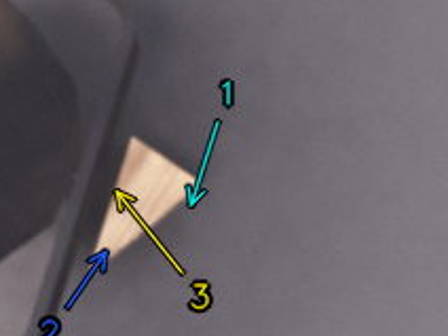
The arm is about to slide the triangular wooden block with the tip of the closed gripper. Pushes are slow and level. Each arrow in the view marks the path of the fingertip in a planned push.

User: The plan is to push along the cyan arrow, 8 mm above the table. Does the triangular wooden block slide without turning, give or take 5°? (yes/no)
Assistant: no
